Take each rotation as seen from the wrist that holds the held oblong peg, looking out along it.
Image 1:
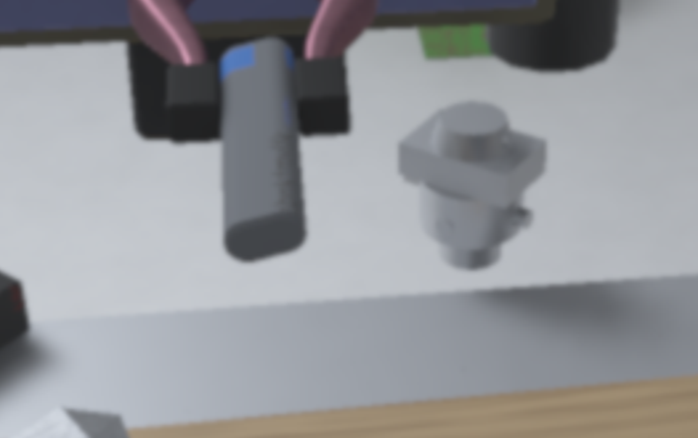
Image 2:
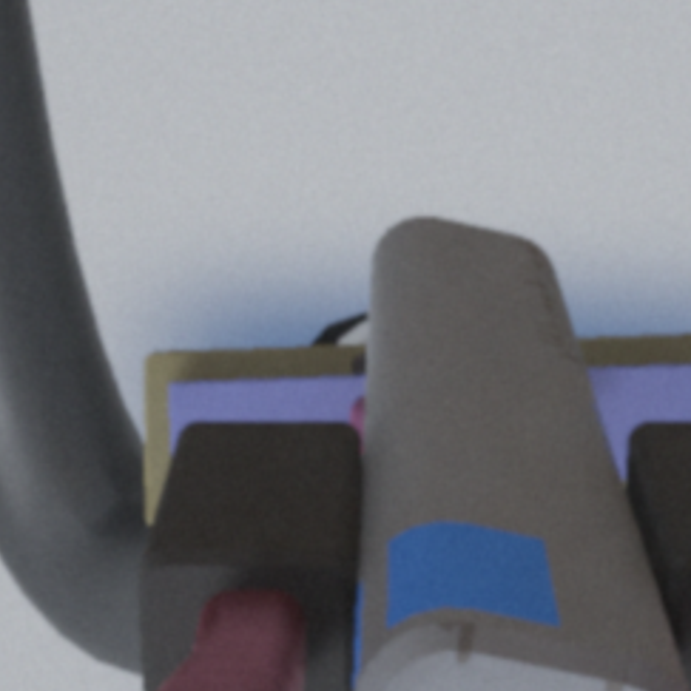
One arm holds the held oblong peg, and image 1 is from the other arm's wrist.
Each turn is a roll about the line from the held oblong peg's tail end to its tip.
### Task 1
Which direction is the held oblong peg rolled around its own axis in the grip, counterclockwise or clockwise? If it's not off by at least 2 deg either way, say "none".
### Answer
clockwise
